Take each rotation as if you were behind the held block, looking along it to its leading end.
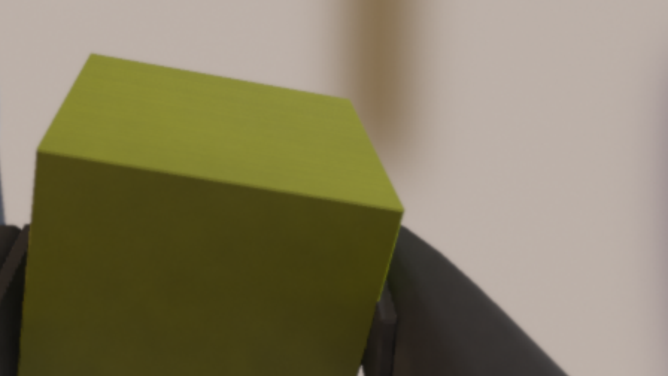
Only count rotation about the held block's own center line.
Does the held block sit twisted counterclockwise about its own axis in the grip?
no
